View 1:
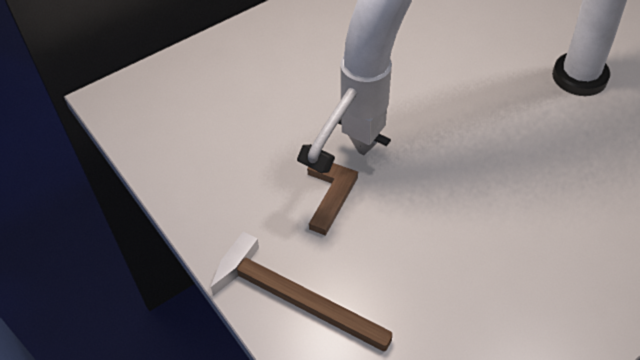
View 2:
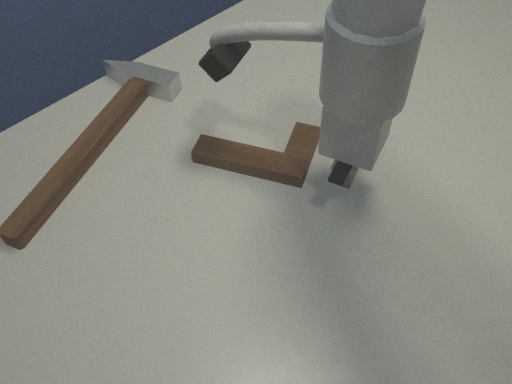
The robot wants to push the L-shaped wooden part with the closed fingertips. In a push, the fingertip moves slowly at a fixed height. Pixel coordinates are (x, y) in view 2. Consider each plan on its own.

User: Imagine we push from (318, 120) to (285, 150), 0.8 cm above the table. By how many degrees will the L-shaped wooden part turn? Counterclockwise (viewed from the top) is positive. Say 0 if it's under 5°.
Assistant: -13

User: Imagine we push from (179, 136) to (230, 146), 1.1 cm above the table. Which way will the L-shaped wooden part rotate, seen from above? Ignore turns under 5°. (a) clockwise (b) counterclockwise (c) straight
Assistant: c

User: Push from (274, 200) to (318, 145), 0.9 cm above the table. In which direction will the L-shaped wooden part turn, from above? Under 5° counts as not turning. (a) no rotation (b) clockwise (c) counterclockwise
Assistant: c

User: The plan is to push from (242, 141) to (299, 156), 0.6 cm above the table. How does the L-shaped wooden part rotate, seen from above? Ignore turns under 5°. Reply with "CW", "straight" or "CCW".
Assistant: CW

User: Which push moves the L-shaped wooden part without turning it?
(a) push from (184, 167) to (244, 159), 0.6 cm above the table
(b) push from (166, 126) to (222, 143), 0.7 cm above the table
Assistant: (b)

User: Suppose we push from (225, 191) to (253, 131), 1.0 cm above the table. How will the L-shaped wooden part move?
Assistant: It slides, and turns clockwise by about 45° (seen from above).

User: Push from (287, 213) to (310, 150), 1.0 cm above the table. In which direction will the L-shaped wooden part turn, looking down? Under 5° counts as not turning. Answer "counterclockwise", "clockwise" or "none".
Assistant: counterclockwise

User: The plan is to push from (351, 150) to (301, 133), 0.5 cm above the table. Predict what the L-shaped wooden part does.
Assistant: It slides, and turns counterclockwise by about 15° (seen from above).

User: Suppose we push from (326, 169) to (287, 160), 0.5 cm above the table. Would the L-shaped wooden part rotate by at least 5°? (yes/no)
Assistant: no

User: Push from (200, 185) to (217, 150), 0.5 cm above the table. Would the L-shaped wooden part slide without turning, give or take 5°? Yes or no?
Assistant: No
